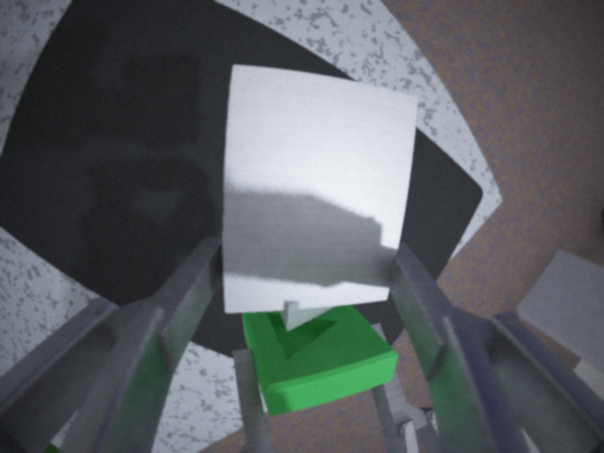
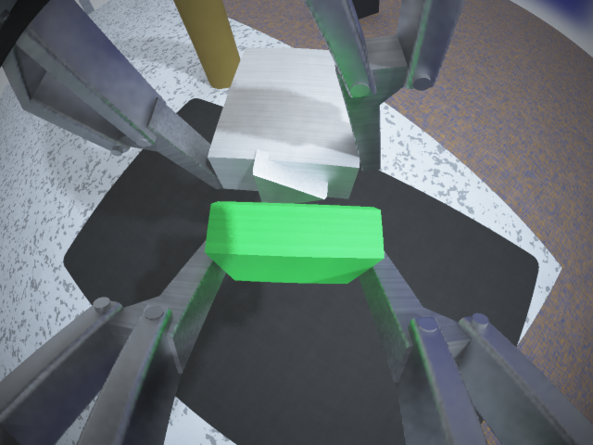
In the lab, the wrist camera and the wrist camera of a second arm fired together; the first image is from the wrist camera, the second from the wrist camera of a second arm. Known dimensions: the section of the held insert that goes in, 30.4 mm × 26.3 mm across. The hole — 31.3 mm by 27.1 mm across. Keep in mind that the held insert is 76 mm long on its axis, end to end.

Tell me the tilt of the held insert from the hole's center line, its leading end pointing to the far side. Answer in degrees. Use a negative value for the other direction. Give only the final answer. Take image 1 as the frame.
-1
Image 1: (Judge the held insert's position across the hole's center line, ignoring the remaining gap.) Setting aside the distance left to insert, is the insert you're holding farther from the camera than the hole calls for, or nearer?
Nearer
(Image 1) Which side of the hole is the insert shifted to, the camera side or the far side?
The camera side, 3.4 mm.
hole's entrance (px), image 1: (297, 328)
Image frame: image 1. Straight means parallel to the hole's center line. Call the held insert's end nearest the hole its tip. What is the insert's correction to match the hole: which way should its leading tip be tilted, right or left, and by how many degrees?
Right, 4 degrees
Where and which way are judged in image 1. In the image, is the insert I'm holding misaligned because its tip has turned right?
No
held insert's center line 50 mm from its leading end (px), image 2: (294, 101)
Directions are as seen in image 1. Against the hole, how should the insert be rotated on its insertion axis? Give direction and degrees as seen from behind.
Anticlockwise 3°
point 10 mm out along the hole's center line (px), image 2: (280, 207)
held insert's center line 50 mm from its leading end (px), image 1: (313, 167)
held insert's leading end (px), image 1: (300, 306)
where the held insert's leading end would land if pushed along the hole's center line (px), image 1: (300, 333)
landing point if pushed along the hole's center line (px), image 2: (279, 228)
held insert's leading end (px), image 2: (280, 195)
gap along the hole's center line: 13.2 mm
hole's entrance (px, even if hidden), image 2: (279, 231)
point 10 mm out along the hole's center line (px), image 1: (297, 308)
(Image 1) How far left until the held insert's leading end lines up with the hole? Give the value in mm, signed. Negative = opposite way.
1.0
